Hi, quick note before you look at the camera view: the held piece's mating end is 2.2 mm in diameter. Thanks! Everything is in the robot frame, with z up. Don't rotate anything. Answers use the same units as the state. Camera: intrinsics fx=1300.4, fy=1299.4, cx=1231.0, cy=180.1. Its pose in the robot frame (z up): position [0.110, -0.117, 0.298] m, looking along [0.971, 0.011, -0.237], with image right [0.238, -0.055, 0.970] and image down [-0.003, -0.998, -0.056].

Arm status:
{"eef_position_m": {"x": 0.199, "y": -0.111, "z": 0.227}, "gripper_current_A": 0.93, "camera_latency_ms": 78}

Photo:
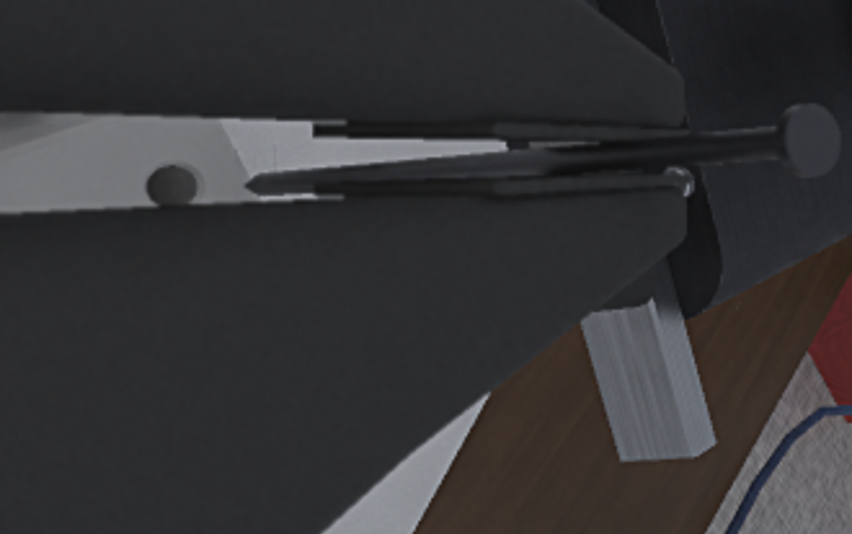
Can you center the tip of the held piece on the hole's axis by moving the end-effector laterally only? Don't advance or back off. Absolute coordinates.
{"x": 0.194, "y": -0.111, "z": 0.225}
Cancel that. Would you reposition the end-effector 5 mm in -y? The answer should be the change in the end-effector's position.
{"x": 0.000, "y": -0.005, "z": 0.000}
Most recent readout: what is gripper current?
0.93 A
